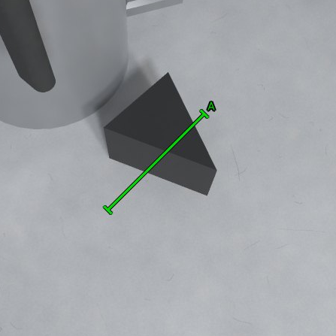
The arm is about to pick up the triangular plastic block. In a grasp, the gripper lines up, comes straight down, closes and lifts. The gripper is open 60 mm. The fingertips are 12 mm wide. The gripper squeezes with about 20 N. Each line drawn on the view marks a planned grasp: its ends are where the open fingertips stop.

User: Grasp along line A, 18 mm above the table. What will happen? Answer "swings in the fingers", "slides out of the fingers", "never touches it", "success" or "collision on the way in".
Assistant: success
